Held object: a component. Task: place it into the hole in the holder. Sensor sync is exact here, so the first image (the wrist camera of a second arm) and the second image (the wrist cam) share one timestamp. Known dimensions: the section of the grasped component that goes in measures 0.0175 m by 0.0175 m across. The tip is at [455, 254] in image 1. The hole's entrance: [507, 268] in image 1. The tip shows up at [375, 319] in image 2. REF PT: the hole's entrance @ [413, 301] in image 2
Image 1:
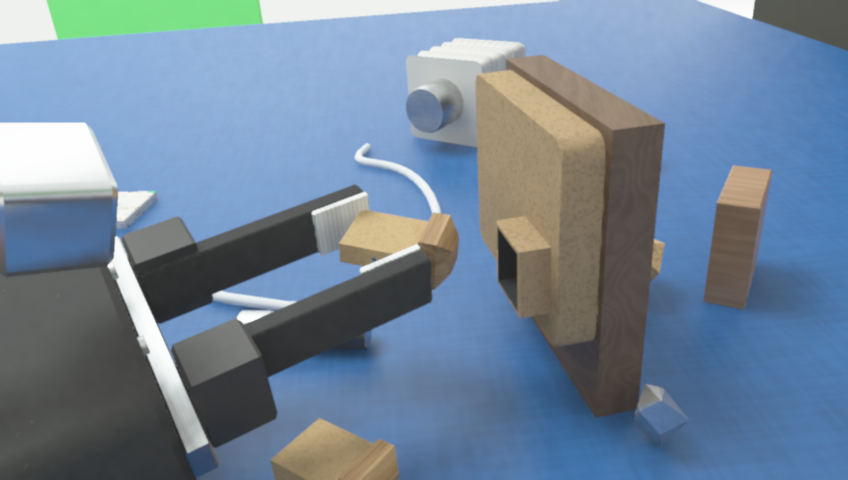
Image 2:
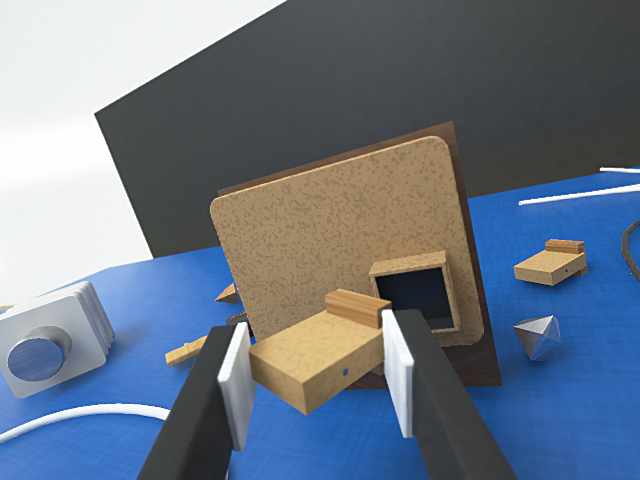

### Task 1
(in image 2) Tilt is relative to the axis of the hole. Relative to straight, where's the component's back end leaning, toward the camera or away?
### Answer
It's leaning away from the camera.
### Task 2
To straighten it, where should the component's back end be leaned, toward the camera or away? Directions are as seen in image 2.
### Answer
It should be leaned toward the camera.
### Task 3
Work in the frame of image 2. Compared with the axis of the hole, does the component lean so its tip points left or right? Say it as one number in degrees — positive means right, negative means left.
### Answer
28
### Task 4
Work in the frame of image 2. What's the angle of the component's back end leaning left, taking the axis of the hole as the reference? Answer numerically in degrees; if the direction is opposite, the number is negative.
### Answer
28
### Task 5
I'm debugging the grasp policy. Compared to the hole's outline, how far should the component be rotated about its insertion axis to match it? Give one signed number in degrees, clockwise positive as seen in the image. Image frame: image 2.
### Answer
-9°
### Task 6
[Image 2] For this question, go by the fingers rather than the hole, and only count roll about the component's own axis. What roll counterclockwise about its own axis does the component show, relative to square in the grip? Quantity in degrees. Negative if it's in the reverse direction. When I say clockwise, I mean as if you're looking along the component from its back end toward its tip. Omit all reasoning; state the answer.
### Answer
1
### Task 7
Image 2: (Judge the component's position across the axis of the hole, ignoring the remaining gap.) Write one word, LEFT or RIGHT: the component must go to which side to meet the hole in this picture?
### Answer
RIGHT
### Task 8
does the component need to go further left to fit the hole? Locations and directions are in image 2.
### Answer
no
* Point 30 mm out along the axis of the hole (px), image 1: [413, 283]
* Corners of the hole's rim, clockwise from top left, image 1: [497, 226], [517, 254], [517, 312], [498, 280]
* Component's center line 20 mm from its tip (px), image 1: [395, 243]
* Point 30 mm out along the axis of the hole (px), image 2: [404, 360]
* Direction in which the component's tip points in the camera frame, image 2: [0.73, -0.24, 0.64]
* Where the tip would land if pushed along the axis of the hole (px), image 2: [383, 297]
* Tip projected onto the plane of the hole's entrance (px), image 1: [498, 247]
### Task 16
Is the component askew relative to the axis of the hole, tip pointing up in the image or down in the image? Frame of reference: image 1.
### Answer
Down
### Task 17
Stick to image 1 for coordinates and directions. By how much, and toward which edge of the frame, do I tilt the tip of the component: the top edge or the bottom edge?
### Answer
20° toward the top edge
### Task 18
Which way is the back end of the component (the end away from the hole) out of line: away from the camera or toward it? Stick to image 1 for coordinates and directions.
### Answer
Away from the camera
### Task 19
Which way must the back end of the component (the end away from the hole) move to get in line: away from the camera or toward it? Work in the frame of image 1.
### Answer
Toward it
